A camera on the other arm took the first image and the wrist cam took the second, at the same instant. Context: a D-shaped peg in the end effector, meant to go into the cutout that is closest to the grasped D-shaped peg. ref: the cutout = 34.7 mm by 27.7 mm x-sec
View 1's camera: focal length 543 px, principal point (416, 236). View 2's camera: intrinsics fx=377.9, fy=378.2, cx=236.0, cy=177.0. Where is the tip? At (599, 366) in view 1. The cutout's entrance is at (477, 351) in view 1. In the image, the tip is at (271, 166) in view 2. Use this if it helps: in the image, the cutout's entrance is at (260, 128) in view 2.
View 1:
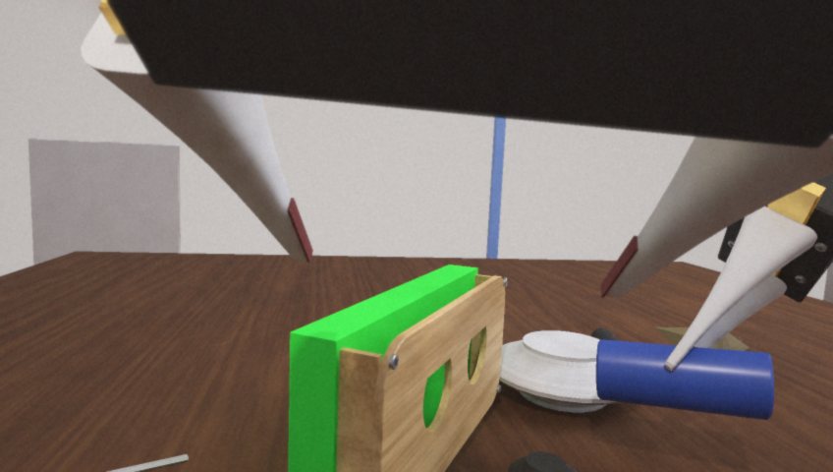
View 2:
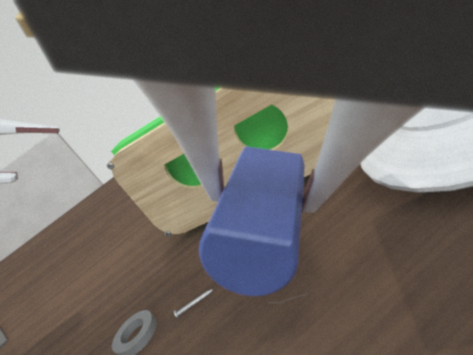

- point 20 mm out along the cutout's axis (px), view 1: (514, 357)
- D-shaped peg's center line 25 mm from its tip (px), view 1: (653, 371)
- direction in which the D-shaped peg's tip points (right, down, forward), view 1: [-0.91, 0.00, 0.42]
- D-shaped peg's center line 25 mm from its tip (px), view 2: (264, 190)
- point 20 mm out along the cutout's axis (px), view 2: (258, 141)
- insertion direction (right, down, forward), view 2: [0.12, -0.50, 0.86]
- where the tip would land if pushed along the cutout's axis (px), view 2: (275, 120)
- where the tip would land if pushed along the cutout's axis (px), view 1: (483, 346)
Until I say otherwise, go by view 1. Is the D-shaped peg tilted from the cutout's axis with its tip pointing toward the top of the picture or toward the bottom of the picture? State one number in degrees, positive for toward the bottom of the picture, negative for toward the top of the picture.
4
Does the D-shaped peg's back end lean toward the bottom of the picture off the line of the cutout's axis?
no
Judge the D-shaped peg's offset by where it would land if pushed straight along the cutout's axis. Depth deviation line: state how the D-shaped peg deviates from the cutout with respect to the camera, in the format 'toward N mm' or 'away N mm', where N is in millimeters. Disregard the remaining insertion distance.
away 10.0 mm
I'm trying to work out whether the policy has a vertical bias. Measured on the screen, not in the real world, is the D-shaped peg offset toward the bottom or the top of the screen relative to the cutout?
Top
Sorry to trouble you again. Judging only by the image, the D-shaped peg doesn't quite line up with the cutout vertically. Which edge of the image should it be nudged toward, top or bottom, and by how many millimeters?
Bottom, 3.2 mm
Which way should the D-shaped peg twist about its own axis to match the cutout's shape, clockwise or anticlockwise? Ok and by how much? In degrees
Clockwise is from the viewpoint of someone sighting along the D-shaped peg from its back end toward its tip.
36° anticlockwise
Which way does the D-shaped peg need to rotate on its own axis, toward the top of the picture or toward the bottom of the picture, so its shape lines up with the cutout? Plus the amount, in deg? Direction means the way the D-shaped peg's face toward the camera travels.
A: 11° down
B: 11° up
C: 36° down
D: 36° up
C
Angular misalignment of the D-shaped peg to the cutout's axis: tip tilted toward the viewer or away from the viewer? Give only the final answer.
away
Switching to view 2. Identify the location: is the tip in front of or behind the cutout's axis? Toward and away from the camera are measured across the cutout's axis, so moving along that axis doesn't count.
in front
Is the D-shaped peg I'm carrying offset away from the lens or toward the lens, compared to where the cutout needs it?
It's offset toward the lens.
